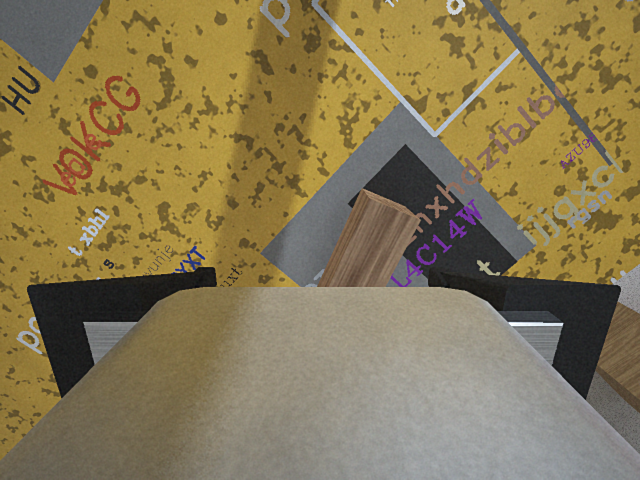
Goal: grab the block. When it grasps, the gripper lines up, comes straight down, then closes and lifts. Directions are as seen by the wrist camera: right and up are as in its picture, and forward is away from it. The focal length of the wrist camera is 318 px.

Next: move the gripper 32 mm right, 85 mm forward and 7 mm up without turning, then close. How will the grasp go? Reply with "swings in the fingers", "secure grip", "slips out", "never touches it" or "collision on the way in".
secure grip

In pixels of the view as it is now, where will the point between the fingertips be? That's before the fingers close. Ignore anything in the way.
(370, 249)

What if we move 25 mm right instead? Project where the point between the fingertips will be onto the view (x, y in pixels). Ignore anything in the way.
(388, 276)

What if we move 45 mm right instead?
(440, 276)
